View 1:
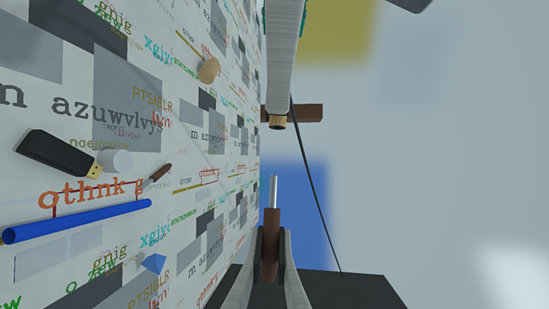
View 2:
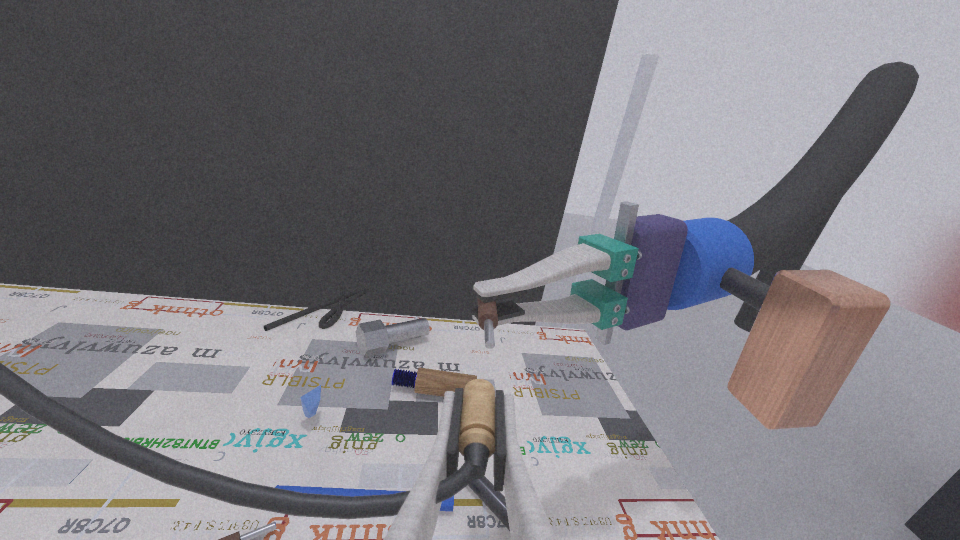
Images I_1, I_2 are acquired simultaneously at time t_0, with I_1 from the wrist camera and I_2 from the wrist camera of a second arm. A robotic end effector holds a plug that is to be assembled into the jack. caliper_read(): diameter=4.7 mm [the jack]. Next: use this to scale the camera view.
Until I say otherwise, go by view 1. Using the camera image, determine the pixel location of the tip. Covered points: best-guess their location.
[273, 174]
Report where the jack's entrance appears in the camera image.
[277, 127]
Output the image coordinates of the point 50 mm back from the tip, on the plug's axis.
[269, 272]
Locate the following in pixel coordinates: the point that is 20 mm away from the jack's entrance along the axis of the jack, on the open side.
[274, 162]
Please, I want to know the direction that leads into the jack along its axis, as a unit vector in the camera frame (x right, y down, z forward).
[0.07, -0.99, 0.15]
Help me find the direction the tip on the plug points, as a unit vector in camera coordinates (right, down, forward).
[0.05, -0.99, 0.10]
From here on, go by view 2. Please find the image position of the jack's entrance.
[479, 391]
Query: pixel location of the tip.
[490, 345]
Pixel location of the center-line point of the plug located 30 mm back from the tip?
[487, 309]
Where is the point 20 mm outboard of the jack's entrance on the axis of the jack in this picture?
[481, 355]
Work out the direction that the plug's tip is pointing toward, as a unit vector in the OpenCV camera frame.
[0.02, 0.38, -0.92]
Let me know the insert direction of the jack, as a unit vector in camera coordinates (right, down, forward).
[-0.03, 0.36, -0.93]
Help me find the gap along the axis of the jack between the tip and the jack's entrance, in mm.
27 mm
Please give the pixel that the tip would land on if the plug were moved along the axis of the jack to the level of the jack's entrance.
[489, 392]
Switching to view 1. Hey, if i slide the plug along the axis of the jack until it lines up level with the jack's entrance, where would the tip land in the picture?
[277, 126]
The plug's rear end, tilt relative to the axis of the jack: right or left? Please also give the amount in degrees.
right, 1 degree
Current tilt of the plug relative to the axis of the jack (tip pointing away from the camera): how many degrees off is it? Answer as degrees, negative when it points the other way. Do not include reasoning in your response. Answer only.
-3
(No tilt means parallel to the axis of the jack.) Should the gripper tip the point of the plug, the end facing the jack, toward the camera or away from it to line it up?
Away from it
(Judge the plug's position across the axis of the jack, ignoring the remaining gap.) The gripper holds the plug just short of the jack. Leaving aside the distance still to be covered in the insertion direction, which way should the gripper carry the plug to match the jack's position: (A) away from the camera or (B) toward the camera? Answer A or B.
A
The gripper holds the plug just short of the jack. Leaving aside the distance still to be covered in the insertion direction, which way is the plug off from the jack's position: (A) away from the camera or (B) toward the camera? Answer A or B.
B
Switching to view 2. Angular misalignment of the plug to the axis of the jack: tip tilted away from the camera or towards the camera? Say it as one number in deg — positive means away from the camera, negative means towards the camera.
1
